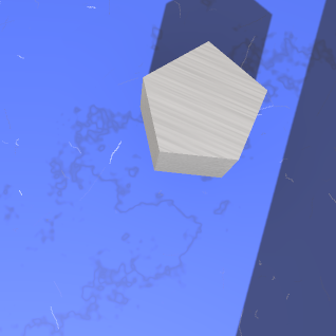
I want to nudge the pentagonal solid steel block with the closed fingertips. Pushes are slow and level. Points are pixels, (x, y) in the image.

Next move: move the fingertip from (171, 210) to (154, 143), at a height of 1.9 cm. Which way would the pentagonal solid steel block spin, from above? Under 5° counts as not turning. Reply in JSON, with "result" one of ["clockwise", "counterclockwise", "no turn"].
{"result": "clockwise"}
